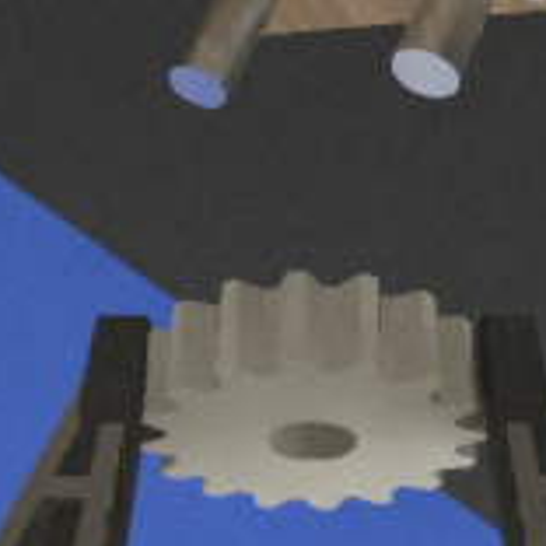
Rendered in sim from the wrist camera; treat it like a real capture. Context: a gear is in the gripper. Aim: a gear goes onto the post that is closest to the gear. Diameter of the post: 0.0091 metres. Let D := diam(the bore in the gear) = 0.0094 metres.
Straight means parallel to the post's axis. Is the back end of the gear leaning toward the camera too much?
Yes

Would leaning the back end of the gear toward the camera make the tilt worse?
Yes

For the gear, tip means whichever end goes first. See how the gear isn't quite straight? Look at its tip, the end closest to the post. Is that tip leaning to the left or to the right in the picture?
Left

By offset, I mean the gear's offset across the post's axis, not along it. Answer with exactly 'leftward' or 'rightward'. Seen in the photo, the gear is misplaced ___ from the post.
rightward

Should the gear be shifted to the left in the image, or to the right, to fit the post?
It should be shifted to the left.
